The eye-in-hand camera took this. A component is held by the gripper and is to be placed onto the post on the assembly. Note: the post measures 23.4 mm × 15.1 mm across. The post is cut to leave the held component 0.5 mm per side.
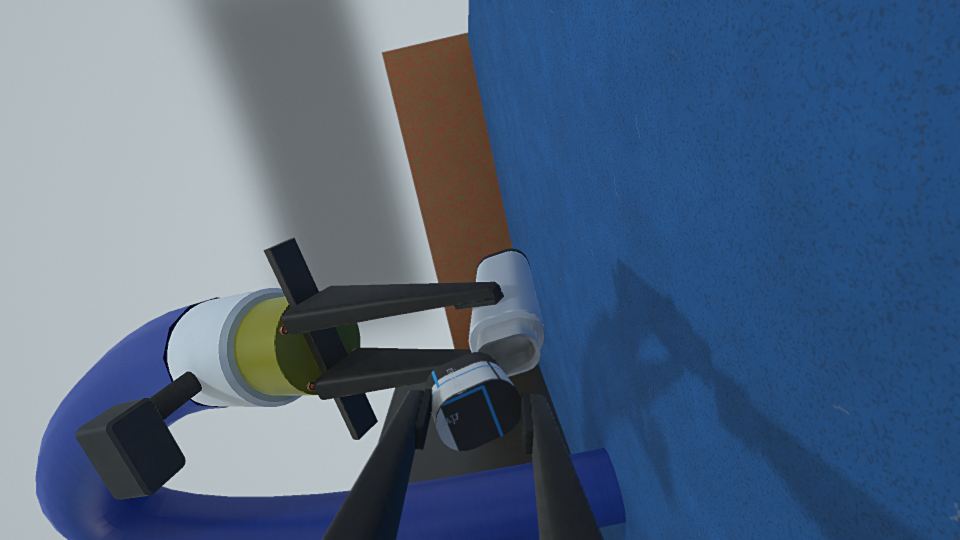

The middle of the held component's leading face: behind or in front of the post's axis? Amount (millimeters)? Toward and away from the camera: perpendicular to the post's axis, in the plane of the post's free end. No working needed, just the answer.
7.5 mm behind

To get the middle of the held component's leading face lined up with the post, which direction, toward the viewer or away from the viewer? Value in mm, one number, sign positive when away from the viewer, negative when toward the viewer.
-7.5

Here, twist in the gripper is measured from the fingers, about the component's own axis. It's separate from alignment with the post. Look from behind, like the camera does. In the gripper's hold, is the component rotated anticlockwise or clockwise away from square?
It's rotated anticlockwise by 22 degrees.

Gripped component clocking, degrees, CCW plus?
+22°

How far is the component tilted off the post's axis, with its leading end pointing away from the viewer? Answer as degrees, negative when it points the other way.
+6

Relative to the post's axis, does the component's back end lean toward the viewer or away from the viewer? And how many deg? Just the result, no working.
6° toward

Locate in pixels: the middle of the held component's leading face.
(463, 382)

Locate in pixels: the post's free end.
(507, 356)

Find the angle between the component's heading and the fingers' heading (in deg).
16

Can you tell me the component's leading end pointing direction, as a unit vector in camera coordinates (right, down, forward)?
[-0.23, -0.17, 0.96]

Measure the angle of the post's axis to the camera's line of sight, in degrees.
25

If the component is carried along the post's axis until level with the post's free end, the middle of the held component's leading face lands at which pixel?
(464, 373)

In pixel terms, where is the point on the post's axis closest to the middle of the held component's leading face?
(508, 365)

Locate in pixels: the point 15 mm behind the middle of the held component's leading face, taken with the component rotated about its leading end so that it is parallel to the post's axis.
(460, 404)
